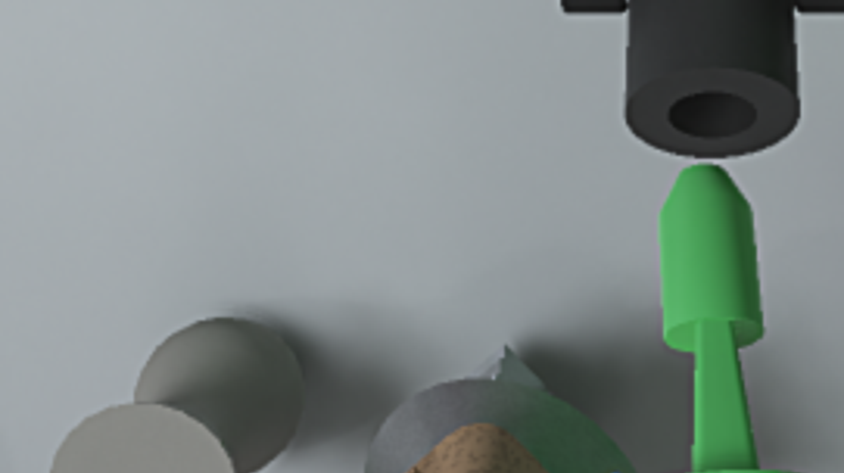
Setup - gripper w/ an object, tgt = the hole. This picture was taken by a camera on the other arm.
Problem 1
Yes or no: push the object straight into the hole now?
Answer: No. Tilt the object's rear end 3° left, pivoting on its tip. Shift the object 1 mm right and 4 mm away from the camera. Then guide it straight in.
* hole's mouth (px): [712, 115]
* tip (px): [702, 175]
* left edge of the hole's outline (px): [667, 116]
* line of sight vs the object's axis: 63°
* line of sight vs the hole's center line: 59°
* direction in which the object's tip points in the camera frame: [-0.06, -0.83, 0.55]
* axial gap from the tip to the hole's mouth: 9 mm
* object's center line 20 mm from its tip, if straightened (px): [704, 380]
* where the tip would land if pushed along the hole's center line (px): [702, 94]
